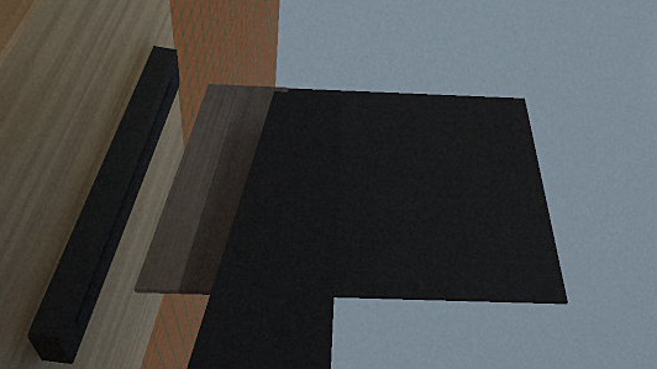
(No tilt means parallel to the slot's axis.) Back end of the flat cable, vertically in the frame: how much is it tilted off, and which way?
7°, up
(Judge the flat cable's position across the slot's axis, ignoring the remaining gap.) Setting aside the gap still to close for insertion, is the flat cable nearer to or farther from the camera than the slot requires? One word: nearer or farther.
nearer
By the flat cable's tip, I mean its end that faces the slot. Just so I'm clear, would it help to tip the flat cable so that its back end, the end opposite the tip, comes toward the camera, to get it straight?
No
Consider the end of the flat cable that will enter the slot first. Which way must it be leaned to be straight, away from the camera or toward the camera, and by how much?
Toward the camera, 5°
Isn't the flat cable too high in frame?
Yes
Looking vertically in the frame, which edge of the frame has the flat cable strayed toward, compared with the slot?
The top edge
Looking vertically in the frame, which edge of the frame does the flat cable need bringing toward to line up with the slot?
The bottom edge
